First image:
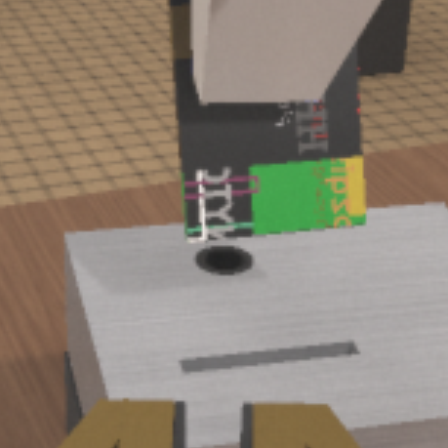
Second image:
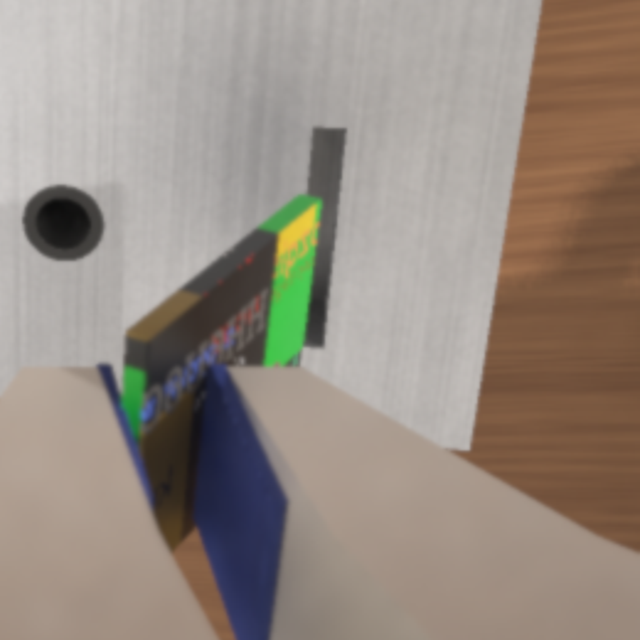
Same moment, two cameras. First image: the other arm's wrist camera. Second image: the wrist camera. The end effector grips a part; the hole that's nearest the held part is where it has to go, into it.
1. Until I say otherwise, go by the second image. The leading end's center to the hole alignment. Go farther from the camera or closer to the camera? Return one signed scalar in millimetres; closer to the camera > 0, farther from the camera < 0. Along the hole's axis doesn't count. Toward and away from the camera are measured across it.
0
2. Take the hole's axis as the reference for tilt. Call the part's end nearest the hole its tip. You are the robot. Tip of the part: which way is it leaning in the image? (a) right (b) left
a
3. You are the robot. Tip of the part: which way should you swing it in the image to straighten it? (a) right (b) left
b
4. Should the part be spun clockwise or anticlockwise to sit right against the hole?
anticlockwise
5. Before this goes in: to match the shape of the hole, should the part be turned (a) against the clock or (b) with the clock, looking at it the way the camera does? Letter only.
a
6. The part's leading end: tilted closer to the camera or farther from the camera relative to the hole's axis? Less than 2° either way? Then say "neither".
neither
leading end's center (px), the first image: (276, 232)
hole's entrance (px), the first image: (270, 356)
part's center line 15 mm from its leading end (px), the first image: (269, 118)
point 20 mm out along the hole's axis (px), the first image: (278, 229)
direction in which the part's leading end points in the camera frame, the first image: [0.07, 0.98, 0.17]
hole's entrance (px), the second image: (318, 241)
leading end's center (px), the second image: (296, 313)
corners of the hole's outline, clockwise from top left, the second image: (312, 126), (346, 128), (323, 349), (292, 346)
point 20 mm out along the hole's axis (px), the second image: (313, 323)
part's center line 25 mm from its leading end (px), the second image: (170, 430)
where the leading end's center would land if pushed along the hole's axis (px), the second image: (303, 238)
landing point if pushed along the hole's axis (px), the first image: (269, 350)
